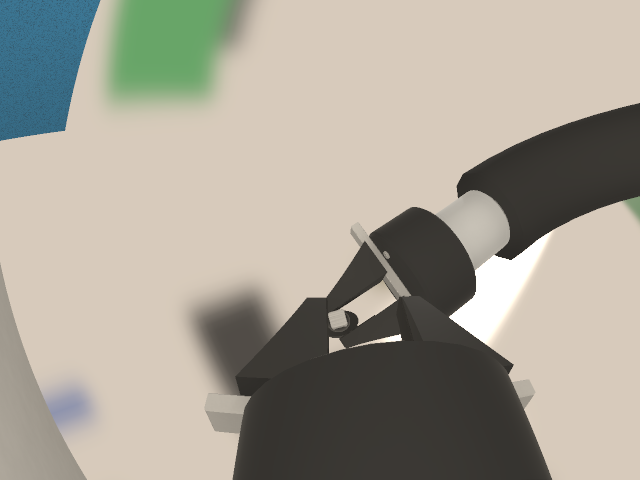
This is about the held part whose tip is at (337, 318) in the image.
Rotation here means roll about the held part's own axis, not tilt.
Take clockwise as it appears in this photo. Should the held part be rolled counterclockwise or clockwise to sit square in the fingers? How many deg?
counterclockwise, 18.5 deg
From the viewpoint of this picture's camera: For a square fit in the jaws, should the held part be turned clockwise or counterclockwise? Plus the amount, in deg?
counterclockwise, 18.5 deg
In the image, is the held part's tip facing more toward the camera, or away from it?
toward
